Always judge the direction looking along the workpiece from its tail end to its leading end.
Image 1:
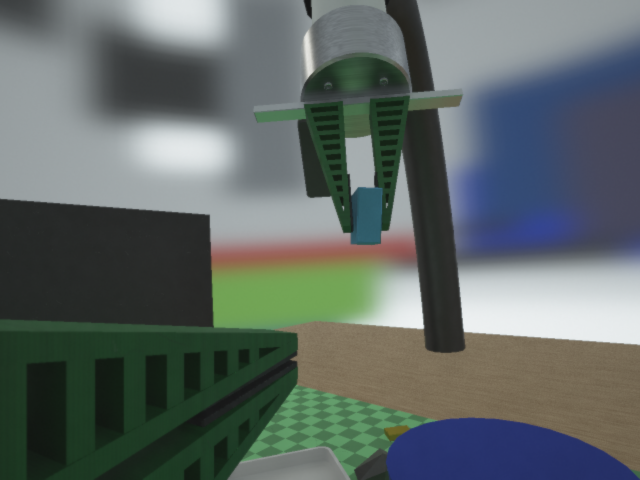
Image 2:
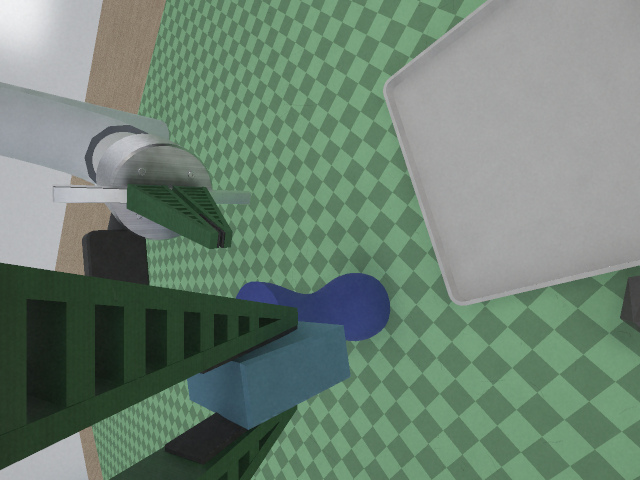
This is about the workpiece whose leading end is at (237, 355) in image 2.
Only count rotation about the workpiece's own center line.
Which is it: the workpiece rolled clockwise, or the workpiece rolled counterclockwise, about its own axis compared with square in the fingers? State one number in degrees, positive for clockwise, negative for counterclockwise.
-5.0

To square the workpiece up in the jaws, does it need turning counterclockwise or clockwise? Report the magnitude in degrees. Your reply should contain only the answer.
clockwise, 5.0 degrees
